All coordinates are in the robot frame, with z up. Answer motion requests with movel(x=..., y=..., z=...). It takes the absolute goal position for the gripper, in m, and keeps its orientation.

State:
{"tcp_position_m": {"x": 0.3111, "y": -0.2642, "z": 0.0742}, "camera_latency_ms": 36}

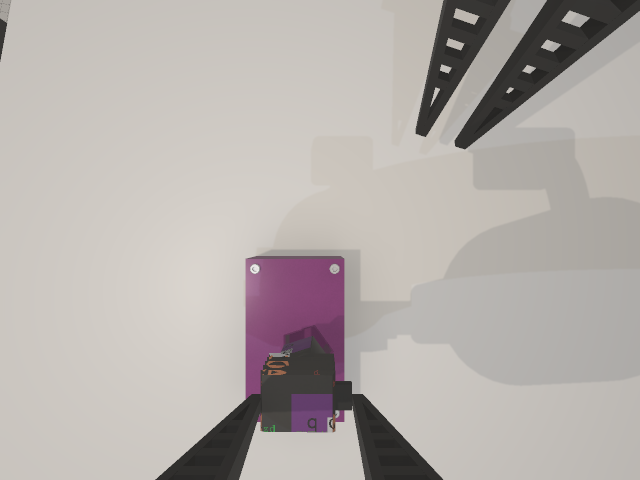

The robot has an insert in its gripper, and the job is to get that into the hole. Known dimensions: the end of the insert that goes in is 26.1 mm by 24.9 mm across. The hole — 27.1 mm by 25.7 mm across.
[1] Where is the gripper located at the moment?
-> {"x": 0.3111, "y": -0.2642, "z": 0.0742}
